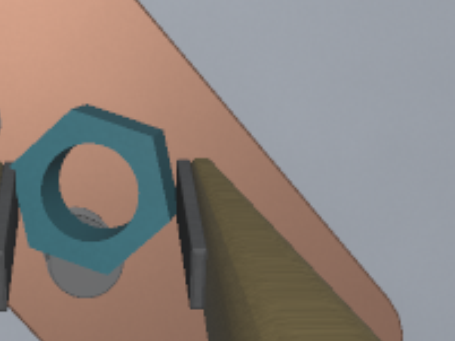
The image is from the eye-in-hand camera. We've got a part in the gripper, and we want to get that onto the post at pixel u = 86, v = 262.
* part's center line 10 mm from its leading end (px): (89, 192)
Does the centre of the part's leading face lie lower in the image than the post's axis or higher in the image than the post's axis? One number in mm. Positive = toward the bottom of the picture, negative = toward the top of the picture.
-13.7
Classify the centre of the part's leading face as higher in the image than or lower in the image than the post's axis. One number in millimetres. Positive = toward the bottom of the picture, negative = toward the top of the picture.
-13.7
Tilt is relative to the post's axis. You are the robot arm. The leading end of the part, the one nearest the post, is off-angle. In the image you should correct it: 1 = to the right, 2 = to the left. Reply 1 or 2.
2
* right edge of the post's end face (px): (123, 261)
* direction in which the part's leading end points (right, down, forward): [0.19, -0.17, 0.97]
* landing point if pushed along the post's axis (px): (94, 172)
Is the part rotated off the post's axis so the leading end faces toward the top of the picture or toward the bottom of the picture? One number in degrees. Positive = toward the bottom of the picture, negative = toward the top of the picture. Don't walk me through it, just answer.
-1
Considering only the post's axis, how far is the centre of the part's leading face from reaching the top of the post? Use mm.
Can't tell exactly from nearly end-on: roughly 6 to 23 mm. A look from the side would help.
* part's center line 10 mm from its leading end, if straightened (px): (113, 191)
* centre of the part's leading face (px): (104, 182)
